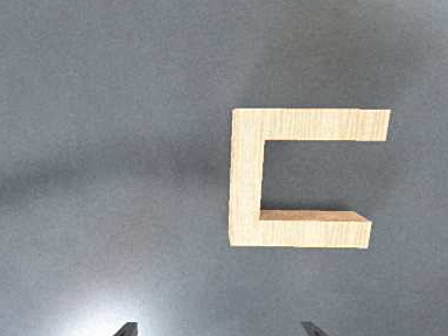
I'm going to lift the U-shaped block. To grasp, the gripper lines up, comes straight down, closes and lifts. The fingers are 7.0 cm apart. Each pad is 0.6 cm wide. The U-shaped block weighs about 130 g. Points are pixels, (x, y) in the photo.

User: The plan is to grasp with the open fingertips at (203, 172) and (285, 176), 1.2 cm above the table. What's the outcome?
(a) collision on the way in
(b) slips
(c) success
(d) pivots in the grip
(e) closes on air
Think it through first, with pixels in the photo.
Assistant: Way in: clear.
The fingers overlap it by 2.1 cm from their tips.
Width at the pads: 2.2 cm
Once gripped, the pads press on it head-on.
Weight: about 130 g
Center of mass: (287, 178), 3.7 cm horizontally from the middle of where it's gripped
The pads can hold that.
Answer: c
